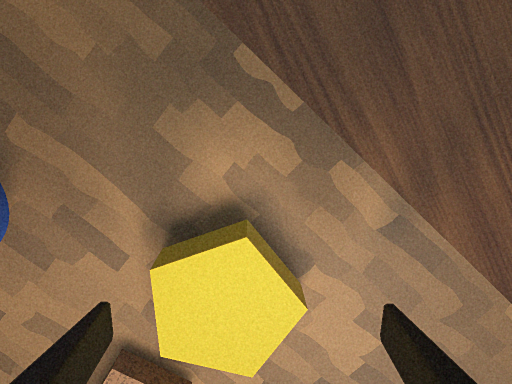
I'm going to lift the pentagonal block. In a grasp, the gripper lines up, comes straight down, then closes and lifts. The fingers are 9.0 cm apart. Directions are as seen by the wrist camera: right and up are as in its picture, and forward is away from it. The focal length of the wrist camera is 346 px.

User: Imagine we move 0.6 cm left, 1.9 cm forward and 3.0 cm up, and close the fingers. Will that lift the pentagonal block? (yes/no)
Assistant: no

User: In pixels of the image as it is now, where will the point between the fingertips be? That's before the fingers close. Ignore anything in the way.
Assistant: (233, 225)

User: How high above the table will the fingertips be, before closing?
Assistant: 0.7 cm

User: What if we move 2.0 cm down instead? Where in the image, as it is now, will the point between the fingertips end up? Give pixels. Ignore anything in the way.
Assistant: (247, 379)

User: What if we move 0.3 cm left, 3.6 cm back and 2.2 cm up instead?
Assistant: (232, 281)
